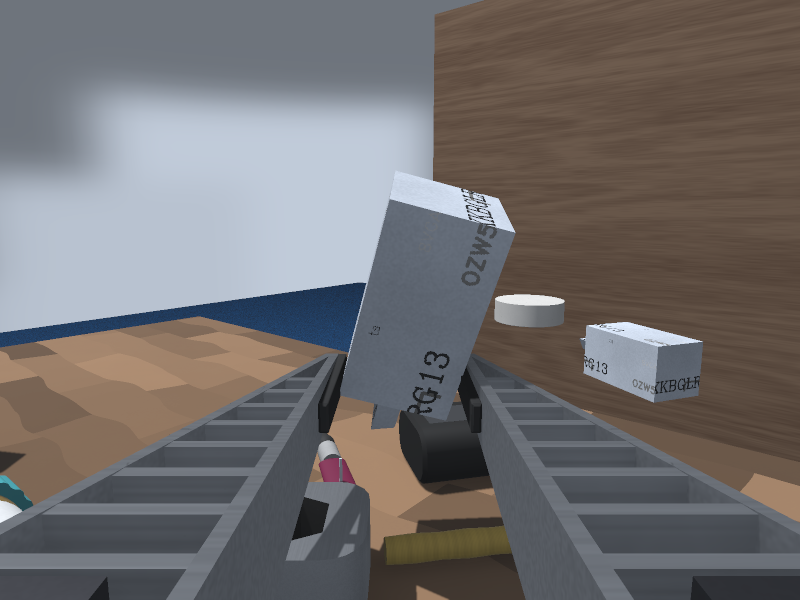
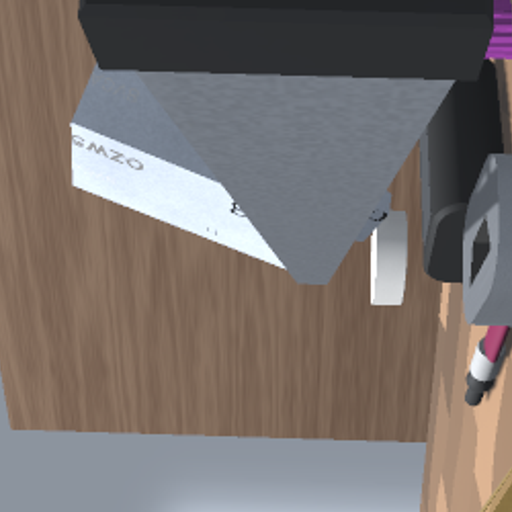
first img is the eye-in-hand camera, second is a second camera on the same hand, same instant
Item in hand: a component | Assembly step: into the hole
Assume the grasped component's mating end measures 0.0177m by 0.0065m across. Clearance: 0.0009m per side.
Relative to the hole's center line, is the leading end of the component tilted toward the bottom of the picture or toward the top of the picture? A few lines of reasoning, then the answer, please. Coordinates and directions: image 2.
Leading end at (379, 216)
50 mm back along its center line: (161, 125)
If it were straight, that would be at (152, 209)
The difference has a component of 82.1 px toward the top of the picture
At about 4.82 px/mm, that's 82.1 / 4.82 = 17.0 mm
Its back end leans asin(17.0 / 50) = 20° that way, so its leading end points toward the bottom of the picture
Answer: Down

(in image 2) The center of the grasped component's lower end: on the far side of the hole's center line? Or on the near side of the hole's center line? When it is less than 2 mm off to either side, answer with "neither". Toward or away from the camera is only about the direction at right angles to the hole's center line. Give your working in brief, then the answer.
Image 2: leading end at (379, 216), hole at (479, 249)
Image 1: leading end at (384, 413), hole at (309, 517)
Let g be the gap along the axis, d the offset away from image 2's camera, and s the offset downward in image 2
s ≈ -5.9 mm
In image 2 it looks 22.0 mm out along the axis: 0.98 g + 0.18 d = 22.0
In image 1 it looks 21.8 mm across the axis (right is positive): 0.56 d - 0.83 s = 21.8
Solving: g = 16.9 mm, d = 30.2 mm
Answer: Far side

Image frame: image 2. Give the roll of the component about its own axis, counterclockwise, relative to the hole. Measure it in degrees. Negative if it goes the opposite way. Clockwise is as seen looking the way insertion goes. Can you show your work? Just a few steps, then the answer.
Across its leading end, its midline runs from (375, 228) to (383, 204)
Matched to the hole, that would run from (375, 228) to (383, 204)
So it's rolled about 0°
Answer: 0

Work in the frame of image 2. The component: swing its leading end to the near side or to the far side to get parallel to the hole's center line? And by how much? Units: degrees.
Near side, 9°
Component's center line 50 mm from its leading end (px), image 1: (433, 252)
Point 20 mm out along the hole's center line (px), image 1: (306, 439)
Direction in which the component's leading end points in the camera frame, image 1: [-0.25, 0.87, 0.42]
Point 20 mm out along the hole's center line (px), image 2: (371, 246)
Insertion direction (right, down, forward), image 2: [1.00, 0.03, -0.01]
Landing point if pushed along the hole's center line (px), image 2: (456, 218)
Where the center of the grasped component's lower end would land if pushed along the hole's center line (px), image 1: (384, 469)
